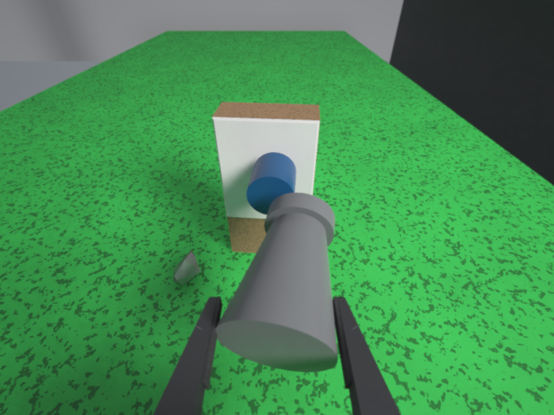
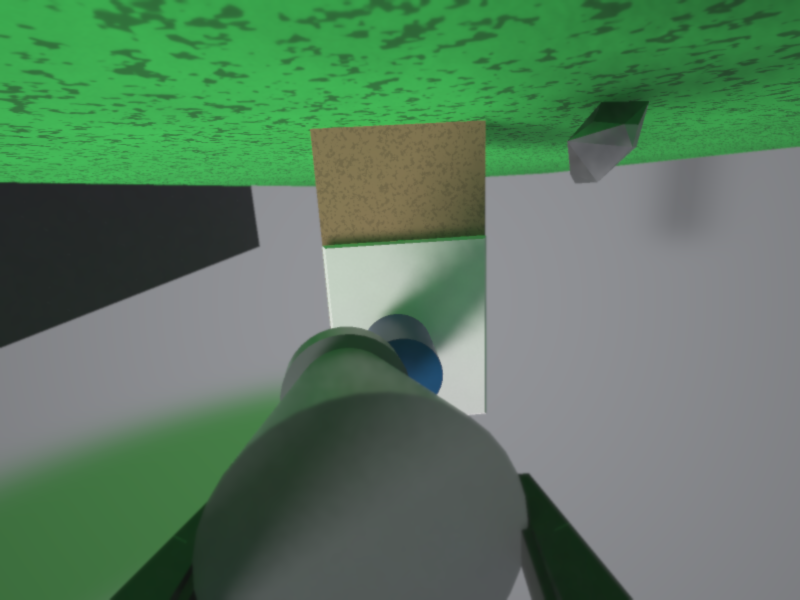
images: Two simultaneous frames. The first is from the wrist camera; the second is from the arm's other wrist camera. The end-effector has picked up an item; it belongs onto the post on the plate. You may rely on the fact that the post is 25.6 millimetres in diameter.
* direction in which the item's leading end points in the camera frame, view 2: [-0.18, -0.14, 0.97]
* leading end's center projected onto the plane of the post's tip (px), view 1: [301, 204]
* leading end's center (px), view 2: [345, 384]

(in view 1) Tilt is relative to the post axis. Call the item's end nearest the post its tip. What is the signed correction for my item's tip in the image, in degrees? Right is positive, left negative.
-7°

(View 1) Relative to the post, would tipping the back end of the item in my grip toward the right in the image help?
Yes
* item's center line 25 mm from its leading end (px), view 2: [351, 422]

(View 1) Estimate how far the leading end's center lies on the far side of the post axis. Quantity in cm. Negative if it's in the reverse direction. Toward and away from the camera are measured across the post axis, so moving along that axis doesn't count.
0.31

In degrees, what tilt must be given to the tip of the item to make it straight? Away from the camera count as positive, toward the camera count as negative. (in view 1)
+7°
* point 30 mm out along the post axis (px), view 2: [411, 432]
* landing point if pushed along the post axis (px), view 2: [347, 369]
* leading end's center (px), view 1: [301, 217]
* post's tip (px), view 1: [270, 197]
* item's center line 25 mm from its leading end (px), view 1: [293, 257]
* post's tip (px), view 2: [402, 377]
